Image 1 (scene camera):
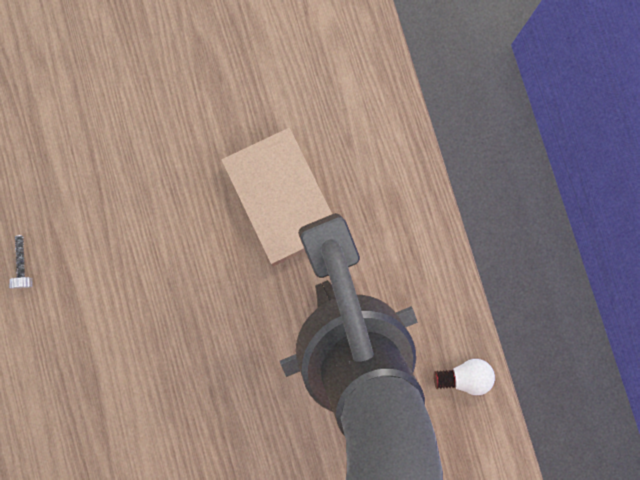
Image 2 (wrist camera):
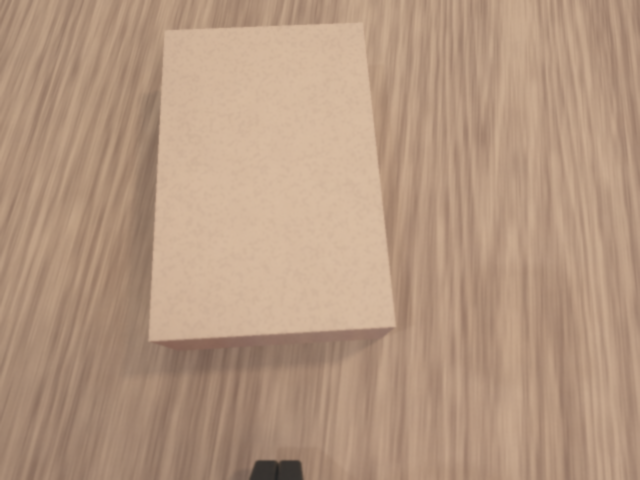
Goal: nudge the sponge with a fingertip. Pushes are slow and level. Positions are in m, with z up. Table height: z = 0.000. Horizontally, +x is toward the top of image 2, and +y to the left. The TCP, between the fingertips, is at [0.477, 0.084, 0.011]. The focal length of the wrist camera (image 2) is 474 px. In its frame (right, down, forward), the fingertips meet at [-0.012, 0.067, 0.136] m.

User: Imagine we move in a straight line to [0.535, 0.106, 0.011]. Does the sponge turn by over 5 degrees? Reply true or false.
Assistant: true

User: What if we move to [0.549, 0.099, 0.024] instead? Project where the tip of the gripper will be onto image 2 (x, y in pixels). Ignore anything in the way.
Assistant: [233, 223]

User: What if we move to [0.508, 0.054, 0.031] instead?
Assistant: [388, 359]

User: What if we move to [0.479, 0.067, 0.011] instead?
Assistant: [335, 467]

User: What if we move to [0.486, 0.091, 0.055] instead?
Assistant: [227, 463]
